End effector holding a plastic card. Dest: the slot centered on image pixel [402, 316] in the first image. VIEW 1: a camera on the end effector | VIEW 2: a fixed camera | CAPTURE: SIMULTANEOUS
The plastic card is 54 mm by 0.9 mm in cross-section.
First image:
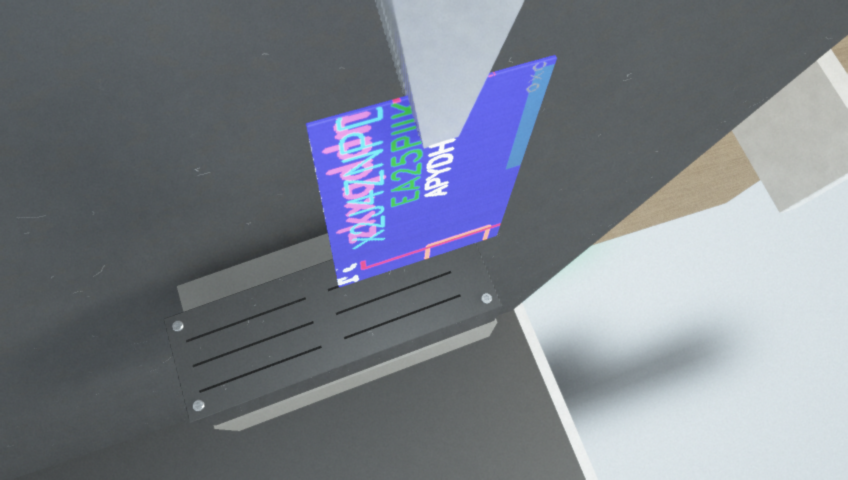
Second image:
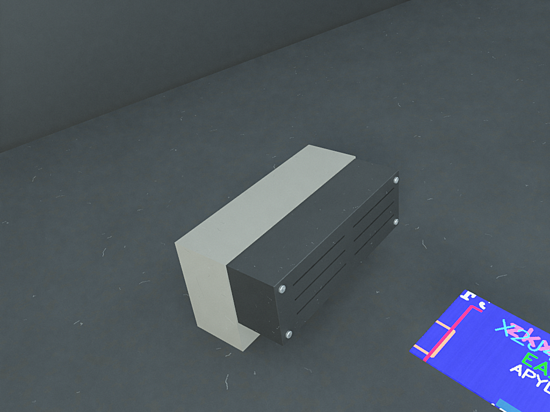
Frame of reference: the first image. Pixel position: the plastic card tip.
[419, 259]
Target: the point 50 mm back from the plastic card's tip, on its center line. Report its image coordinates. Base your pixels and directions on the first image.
[427, 180]
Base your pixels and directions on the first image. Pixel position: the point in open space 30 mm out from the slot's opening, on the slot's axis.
[400, 302]
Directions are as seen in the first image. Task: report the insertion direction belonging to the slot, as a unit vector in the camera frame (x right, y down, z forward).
[0.00, 0.30, 0.95]
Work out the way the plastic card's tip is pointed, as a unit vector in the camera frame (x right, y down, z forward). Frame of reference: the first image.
[-0.05, 0.43, 0.90]
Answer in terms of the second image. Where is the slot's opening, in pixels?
[320, 259]
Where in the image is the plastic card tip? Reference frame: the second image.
[438, 318]
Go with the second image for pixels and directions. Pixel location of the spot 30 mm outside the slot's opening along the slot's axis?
[363, 276]
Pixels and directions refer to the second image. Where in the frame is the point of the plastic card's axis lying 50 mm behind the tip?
[535, 374]
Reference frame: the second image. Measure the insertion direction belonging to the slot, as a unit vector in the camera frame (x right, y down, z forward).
[-0.78, -0.27, 0.57]
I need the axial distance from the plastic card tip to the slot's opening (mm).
79.4 mm
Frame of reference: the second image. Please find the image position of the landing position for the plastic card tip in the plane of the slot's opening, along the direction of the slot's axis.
[311, 267]
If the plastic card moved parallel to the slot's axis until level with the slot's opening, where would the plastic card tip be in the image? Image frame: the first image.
[420, 309]
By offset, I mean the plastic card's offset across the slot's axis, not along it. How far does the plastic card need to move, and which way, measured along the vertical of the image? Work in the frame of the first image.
3.2 mm toward the bottom
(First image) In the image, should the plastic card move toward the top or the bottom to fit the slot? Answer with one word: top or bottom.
bottom
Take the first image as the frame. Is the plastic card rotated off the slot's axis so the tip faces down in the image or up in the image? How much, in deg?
Down, 8 deg
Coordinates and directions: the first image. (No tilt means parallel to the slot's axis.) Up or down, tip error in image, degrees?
Down 8°
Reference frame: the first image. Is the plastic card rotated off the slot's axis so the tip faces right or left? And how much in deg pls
Left, 3 deg
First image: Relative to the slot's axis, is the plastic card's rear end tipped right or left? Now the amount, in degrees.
Right, 3 deg
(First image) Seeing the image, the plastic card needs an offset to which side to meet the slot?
The left
